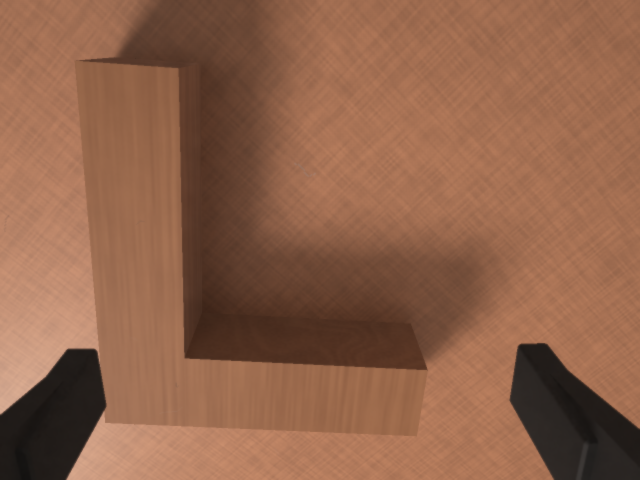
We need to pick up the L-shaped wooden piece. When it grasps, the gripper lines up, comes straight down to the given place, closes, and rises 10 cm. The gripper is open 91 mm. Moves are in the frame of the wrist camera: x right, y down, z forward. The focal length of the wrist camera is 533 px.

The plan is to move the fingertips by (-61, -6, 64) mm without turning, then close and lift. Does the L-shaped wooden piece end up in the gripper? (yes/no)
yes
